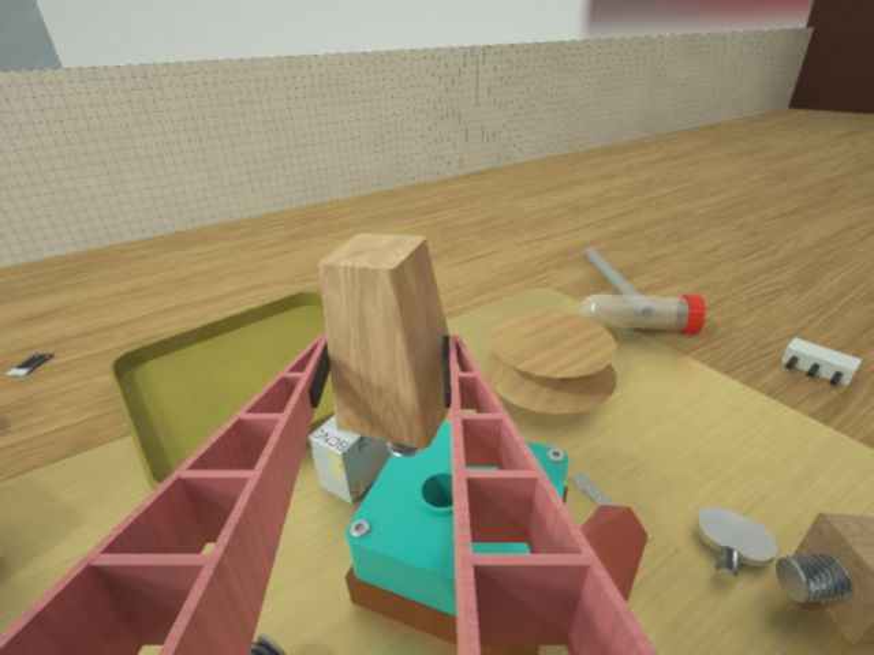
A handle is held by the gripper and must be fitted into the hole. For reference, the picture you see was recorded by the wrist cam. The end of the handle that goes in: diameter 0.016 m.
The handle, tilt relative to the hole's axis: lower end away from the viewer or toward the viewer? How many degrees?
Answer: 0°

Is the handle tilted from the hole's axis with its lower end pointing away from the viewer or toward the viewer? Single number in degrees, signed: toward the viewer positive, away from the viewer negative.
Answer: 0

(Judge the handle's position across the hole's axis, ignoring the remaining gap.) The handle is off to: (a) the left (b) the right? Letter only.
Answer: a

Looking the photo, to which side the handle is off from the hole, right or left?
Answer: Left
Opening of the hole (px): (442,490)
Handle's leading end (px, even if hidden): (408,442)
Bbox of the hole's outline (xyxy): [421, 473, 462, 507]
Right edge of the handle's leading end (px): (427,439)
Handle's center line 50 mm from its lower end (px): (387,325)
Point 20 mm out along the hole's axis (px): (440,454)
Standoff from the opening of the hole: 28.9 mm
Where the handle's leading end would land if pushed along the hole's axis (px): (413,494)
